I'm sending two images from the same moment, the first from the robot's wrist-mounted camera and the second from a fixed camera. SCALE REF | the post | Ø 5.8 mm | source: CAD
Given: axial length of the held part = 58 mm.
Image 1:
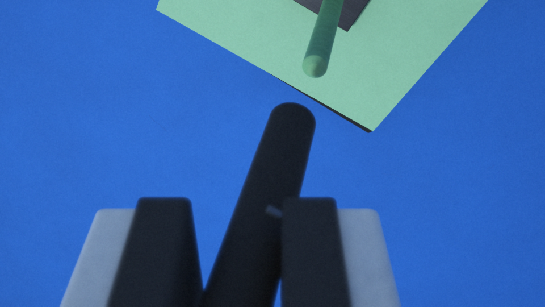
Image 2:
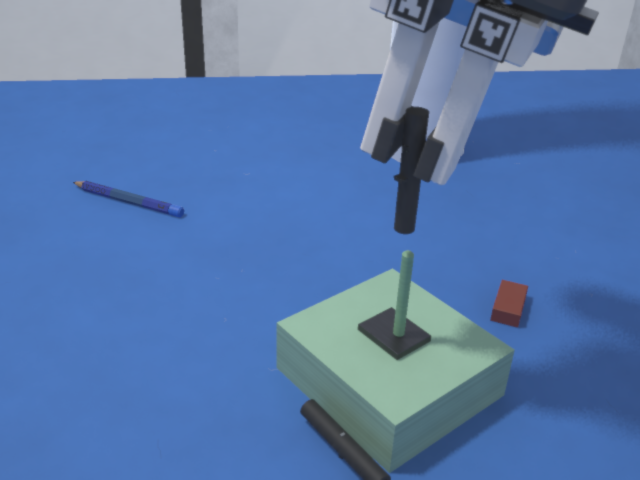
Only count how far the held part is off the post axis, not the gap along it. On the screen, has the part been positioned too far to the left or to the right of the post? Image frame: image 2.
It has been positioned too far to the left.
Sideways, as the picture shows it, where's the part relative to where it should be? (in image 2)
Too far left
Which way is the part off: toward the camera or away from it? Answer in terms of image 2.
Toward the camera, 3.6 mm.
